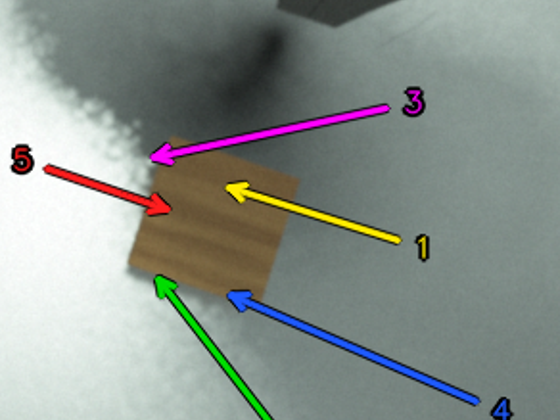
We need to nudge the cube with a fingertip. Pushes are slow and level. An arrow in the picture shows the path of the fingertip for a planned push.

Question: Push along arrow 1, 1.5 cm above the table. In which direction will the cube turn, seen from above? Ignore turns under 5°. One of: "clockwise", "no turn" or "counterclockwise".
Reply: counterclockwise
